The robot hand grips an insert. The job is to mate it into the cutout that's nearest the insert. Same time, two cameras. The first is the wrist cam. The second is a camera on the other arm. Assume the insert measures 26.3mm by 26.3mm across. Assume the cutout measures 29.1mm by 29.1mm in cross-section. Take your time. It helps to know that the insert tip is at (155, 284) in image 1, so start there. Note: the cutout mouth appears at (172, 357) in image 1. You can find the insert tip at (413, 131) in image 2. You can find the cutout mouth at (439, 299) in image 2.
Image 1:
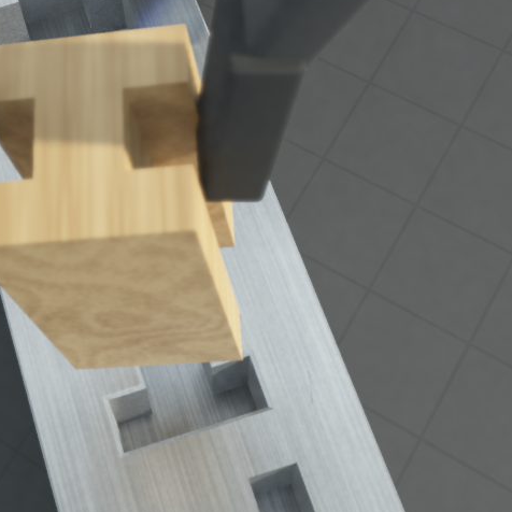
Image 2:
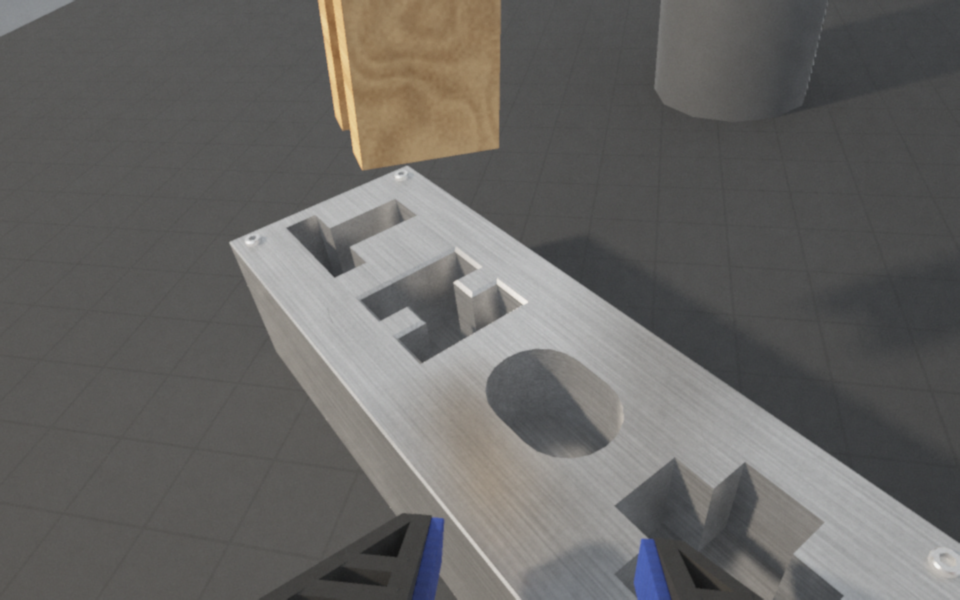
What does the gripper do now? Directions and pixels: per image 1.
Swing the insert's upper end 6° to the right, pivoting on its tip. Twist it 16° anticlockwise, as seen from its upper end. Then guide it straight in.
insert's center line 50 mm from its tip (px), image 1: (91, 159)
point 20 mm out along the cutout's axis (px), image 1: (167, 327)
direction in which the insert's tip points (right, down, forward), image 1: [0.21, 0.43, 0.88]
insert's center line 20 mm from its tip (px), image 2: (405, 26)
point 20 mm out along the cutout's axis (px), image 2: (427, 232)
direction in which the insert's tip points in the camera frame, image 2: [0.00, 0.78, 0.62]
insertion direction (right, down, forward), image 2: [0.09, 0.75, 0.66]
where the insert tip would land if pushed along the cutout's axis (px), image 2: (442, 297)
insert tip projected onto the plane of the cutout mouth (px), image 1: (167, 358)
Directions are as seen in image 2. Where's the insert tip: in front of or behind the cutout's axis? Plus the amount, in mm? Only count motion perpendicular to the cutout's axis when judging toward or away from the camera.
behind, 0.4 mm
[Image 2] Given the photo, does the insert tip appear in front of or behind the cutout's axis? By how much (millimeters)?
behind, 0.4 mm
